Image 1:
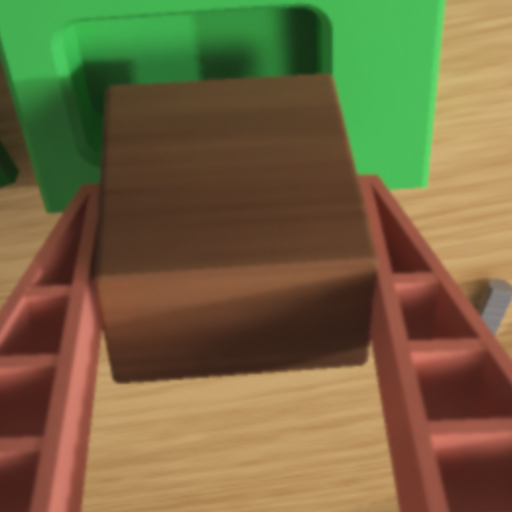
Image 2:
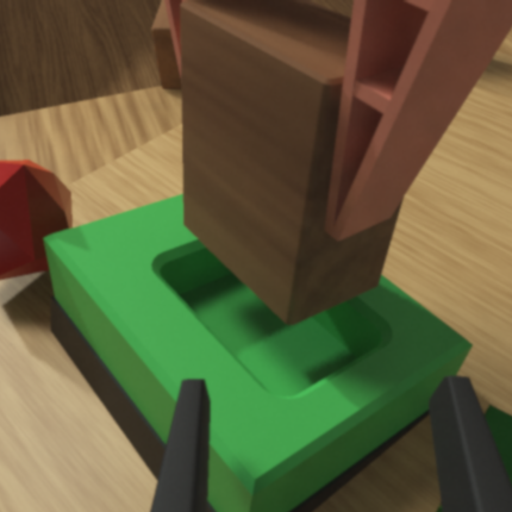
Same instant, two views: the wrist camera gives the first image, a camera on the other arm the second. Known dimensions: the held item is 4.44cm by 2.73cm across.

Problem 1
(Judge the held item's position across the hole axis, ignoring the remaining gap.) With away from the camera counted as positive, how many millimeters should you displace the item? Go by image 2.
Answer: -7 mm

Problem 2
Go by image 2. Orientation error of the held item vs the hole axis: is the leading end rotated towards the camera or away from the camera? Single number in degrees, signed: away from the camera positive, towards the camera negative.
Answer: -1

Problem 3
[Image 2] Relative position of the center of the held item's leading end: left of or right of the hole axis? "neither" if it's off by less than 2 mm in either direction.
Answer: neither

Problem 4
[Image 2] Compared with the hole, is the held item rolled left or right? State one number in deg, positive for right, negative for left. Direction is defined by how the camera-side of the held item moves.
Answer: -3

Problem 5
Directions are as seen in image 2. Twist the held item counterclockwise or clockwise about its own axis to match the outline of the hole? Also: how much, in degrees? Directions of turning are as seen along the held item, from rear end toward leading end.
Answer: 3 degrees counterclockwise

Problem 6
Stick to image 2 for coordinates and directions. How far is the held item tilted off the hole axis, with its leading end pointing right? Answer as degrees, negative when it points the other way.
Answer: 2

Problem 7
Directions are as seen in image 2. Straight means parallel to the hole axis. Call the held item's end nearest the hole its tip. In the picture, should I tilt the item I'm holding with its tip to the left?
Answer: Yes
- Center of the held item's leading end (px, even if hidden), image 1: (222, 132)
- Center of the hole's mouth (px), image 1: (198, 91)
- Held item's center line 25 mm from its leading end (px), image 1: (230, 217)
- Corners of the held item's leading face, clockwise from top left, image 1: (108, 86), (330, 74), (324, 174), (123, 186)
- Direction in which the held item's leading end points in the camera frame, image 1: [-0.09, -0.68, 0.73]
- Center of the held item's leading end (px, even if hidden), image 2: (276, 254)
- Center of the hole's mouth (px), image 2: (268, 296)
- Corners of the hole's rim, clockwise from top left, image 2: (152, 261), (258, 222), (392, 333), (282, 398)
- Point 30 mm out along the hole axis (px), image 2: (286, 189)
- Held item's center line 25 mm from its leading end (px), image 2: (288, 160)
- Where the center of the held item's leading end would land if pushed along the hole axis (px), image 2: (272, 279)
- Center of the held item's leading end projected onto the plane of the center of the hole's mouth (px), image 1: (221, 109)

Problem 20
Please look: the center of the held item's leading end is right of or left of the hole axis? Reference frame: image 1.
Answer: Right
